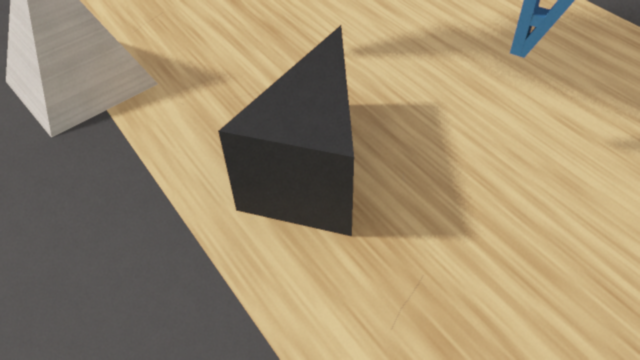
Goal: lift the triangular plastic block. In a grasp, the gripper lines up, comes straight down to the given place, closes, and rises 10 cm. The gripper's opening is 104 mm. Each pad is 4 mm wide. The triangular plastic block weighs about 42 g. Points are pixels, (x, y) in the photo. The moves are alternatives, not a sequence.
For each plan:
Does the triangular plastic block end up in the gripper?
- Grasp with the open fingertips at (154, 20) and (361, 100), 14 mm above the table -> No
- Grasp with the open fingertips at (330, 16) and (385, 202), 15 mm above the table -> No
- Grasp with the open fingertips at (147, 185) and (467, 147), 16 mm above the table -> Yes
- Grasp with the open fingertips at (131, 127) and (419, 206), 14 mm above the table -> Yes
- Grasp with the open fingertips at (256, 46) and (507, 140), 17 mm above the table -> Yes
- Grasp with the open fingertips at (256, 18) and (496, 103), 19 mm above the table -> No
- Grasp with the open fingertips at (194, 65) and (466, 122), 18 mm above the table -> Yes
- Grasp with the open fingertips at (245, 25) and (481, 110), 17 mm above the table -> No
